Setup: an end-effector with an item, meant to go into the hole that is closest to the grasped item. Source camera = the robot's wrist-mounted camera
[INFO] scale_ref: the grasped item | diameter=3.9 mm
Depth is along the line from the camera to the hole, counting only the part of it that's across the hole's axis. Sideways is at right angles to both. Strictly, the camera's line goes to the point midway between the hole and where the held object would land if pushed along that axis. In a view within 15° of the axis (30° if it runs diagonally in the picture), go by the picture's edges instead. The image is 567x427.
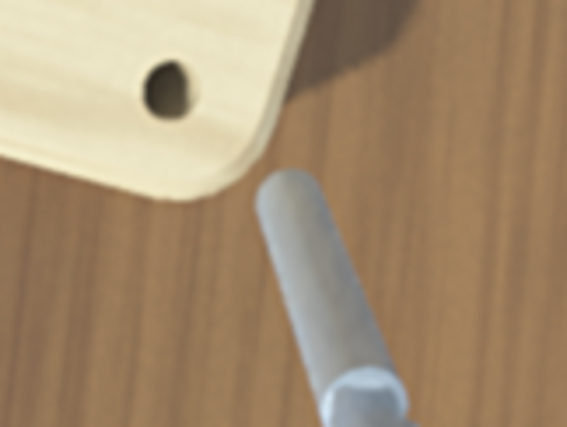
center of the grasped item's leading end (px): [288, 198]
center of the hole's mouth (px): [171, 90]
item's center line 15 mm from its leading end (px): [324, 297]
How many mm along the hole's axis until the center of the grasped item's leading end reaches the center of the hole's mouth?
Can't tell exactly from nearly end-on: probably 11 to 26 mm. A side view would settle it.
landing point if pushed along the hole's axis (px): [210, 159]
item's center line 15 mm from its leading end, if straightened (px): [372, 240]
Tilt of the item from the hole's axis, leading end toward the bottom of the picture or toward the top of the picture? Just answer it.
up
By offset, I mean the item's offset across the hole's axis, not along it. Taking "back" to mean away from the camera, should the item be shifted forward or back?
forward
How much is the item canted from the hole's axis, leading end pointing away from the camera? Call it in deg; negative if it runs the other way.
3.9
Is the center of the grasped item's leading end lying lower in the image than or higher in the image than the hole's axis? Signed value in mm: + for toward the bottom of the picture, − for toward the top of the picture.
3.1
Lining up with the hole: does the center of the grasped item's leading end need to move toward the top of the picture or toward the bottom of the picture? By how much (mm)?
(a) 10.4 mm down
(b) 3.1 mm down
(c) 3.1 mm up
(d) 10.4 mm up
c
